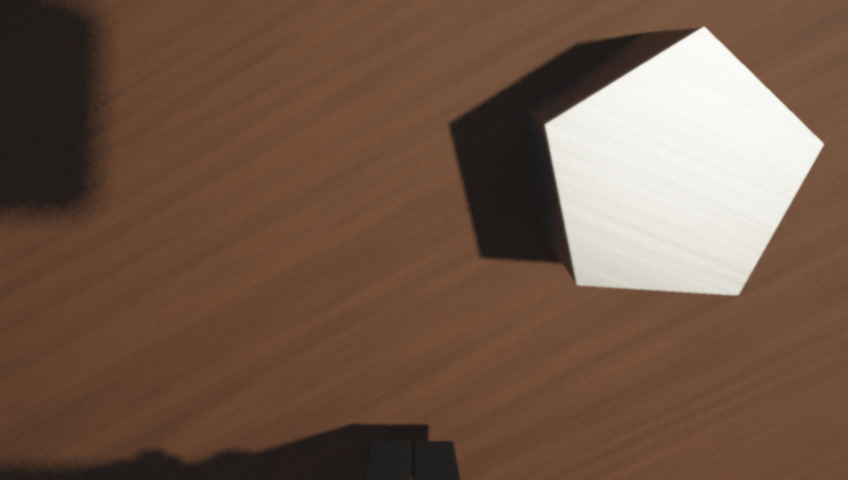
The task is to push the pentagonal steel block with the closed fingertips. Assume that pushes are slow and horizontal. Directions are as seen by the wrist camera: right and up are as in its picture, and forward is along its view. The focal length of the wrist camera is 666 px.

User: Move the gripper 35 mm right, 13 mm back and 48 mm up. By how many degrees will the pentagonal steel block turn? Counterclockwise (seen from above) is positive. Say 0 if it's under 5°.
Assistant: 0

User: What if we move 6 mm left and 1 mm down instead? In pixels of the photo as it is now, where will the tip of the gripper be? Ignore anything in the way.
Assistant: (382, 468)
